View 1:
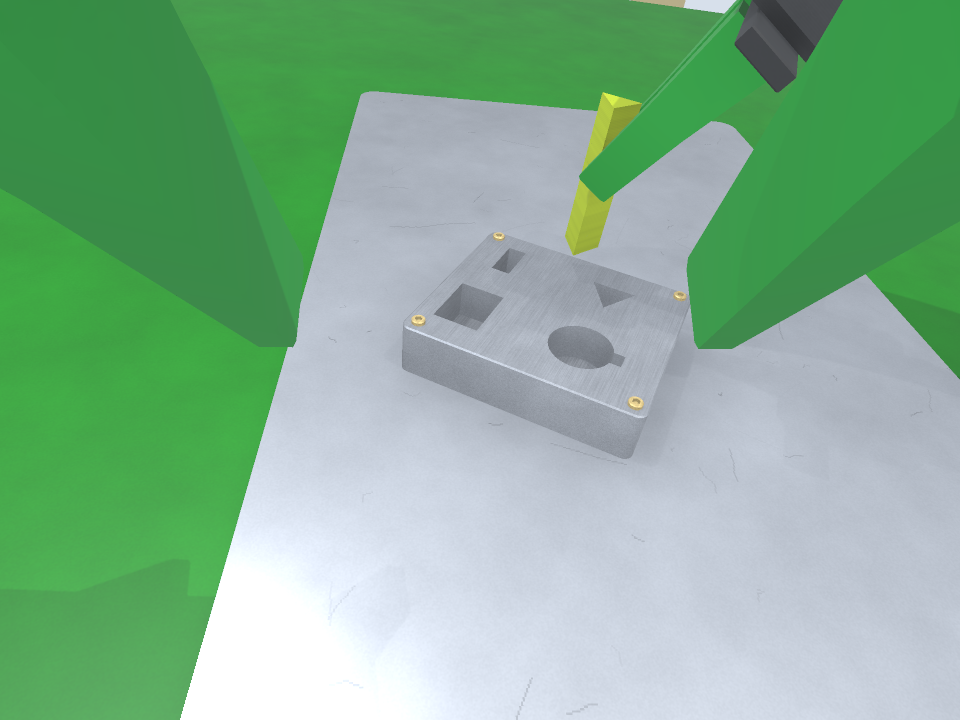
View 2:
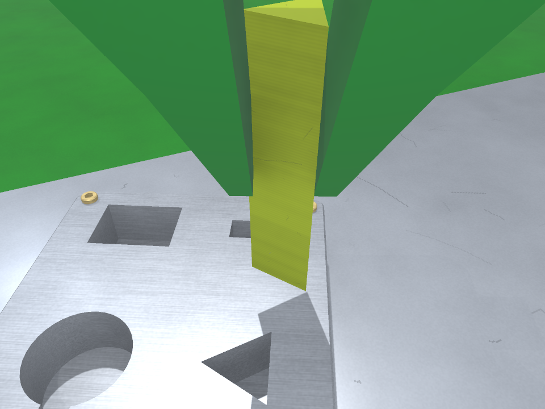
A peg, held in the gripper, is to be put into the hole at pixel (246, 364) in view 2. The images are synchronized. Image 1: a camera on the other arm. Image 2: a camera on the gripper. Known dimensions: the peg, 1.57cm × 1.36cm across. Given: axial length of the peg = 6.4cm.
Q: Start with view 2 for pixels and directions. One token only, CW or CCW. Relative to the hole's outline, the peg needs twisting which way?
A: CW
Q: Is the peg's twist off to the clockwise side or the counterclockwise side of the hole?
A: counterclockwise
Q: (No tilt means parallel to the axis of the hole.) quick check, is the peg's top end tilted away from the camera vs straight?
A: no
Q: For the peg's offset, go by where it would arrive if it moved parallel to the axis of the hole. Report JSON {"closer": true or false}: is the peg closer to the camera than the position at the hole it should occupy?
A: {"closer": false}
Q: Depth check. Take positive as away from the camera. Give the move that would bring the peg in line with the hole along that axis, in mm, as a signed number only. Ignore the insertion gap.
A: -20.1
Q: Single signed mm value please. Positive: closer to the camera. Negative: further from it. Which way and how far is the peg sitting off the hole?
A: -20.1
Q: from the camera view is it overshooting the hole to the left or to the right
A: to the right
